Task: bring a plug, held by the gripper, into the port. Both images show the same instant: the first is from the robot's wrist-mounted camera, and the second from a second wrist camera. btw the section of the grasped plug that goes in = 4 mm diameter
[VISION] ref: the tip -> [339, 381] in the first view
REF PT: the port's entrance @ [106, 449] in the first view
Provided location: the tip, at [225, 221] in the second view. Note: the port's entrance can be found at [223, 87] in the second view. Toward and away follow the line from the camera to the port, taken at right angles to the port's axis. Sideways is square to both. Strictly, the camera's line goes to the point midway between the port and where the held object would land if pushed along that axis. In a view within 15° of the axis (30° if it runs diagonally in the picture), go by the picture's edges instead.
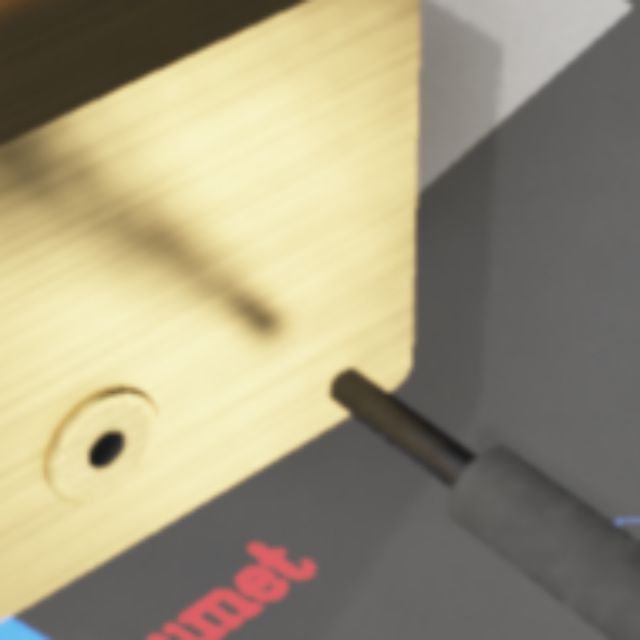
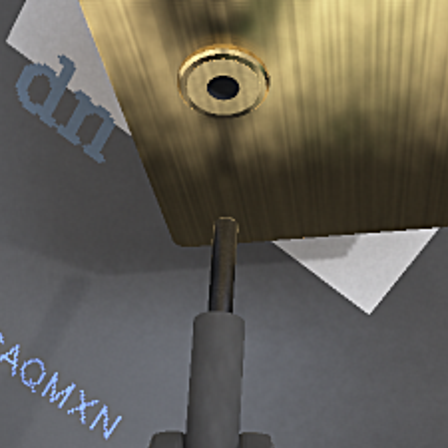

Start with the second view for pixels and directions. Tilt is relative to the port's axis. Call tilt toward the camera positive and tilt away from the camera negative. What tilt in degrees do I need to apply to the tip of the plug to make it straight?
-4°

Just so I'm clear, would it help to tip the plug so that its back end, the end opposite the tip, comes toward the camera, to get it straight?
Yes

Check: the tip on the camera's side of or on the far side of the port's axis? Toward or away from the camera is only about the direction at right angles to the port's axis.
far side

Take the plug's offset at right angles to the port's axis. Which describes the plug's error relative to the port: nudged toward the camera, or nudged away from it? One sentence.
It's nudged away from the camera.

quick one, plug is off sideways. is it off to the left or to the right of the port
to the right

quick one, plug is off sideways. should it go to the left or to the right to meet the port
to the left

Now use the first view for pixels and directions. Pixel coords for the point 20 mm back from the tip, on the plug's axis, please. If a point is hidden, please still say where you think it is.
[496, 495]

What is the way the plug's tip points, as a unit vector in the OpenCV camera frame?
[-0.60, -0.51, 0.62]

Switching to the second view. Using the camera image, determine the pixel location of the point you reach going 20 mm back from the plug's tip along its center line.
[218, 333]

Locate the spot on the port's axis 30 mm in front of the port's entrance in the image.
[219, 281]

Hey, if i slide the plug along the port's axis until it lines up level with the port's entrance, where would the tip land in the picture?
[226, 200]

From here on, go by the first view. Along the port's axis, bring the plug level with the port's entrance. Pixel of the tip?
[311, 360]

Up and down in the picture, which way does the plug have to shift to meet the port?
Down

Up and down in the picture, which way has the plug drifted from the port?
Up
